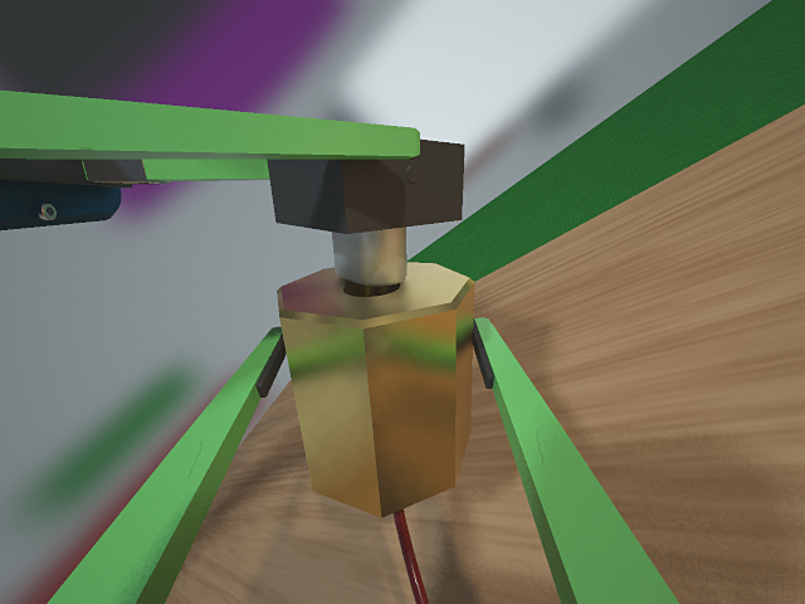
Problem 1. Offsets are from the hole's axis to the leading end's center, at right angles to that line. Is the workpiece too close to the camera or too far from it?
Too far
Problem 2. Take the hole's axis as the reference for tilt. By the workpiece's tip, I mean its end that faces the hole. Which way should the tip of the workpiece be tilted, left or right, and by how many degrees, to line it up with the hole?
Right, 2 degrees
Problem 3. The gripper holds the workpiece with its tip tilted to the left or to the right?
The tip is tilted to the left.
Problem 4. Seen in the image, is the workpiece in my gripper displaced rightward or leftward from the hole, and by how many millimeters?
Leftward, 1 mm
